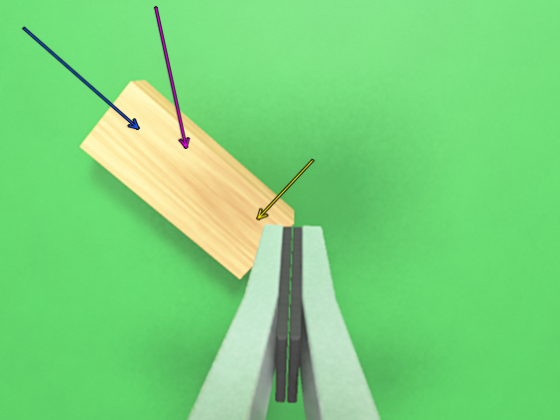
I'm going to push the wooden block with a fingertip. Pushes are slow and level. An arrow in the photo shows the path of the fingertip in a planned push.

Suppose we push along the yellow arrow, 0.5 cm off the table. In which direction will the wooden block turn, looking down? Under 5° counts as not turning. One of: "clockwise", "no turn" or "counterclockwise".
clockwise
